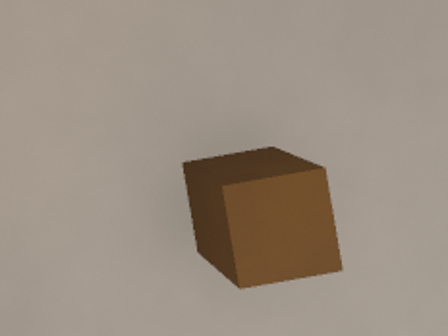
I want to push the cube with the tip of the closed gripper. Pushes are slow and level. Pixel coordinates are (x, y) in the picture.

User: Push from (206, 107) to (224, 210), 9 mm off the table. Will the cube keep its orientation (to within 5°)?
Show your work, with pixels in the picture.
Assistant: In the picture, it goes mostly down.
The center of mass is at (257, 213). Projected to the push's height, it's at (245, 205).
The push's line passes left of the center of mass.
Pushing down, left of the center of mass, turns it counterclockwise.
Answer: No.
